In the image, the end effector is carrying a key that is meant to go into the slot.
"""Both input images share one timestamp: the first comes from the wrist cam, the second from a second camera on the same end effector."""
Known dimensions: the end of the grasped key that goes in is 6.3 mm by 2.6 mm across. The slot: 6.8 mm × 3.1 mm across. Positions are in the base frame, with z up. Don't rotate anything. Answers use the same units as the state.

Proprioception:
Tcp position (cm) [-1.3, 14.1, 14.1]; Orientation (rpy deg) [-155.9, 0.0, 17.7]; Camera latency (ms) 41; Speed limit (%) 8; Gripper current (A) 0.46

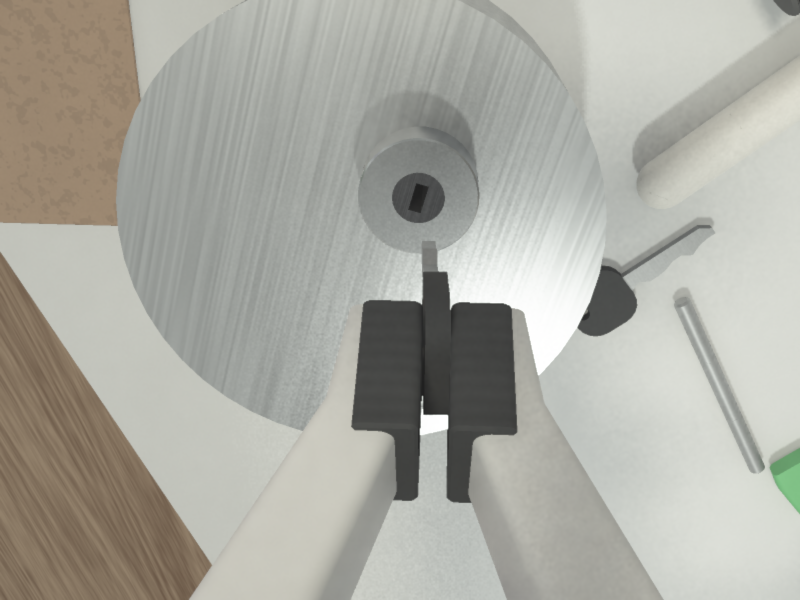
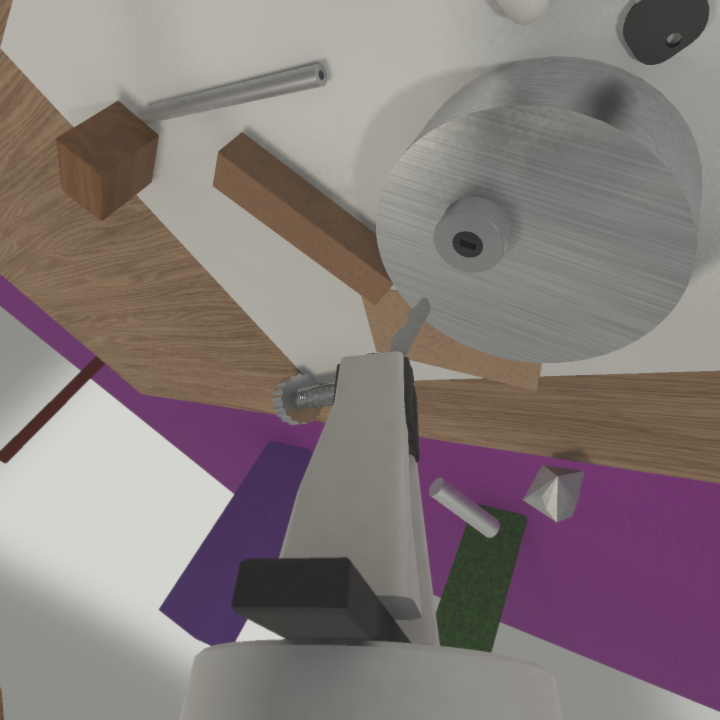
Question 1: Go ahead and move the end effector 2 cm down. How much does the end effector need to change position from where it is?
[0.0, 0.0, -2.0]
